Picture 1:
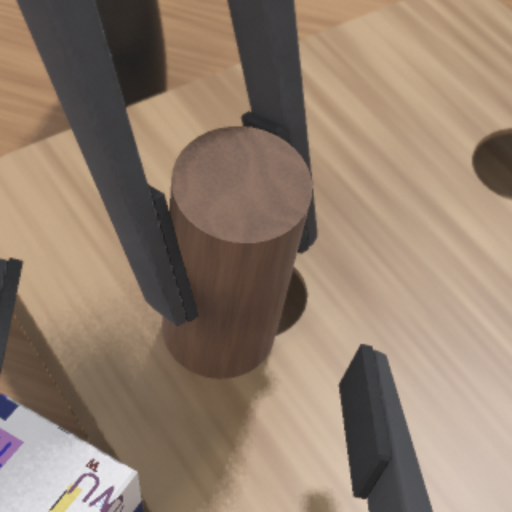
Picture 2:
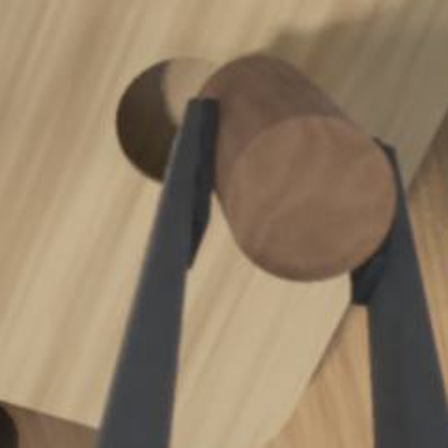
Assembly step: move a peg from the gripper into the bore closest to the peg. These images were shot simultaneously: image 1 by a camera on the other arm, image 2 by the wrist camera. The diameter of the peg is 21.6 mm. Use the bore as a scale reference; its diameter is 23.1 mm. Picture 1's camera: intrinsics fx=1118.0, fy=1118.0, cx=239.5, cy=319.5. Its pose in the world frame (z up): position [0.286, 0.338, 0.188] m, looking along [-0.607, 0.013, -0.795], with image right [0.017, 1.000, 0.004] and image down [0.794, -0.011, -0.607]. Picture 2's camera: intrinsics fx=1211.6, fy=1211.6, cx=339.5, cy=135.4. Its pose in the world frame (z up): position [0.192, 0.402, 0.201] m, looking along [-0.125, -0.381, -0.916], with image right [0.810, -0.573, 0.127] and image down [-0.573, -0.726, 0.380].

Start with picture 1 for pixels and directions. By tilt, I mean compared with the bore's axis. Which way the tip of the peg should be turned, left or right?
It should be turned to the right.
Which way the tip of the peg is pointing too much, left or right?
It points too much to the left.
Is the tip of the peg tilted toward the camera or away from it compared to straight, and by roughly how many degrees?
Away from the camera, 9°
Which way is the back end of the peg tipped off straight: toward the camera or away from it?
The back end is tipped toward the camera.
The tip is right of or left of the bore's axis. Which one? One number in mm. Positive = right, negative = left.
-5.7
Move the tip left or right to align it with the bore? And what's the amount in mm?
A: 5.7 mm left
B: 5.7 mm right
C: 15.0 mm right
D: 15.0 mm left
B
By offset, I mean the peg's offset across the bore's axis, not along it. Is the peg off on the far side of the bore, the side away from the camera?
No
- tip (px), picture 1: (218, 327)
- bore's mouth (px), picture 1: (248, 293)
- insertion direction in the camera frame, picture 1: [0.00, 0.61, 0.79]
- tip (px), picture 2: (258, 121)
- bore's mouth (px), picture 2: (187, 124)
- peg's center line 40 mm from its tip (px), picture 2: (301, 185)
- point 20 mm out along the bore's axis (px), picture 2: (189, 175)
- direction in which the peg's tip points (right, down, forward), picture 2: [-0.21, -0.22, 0.95]
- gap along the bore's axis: 2.1 mm
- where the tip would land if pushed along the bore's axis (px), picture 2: (257, 116)
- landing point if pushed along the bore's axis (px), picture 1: (219, 333)
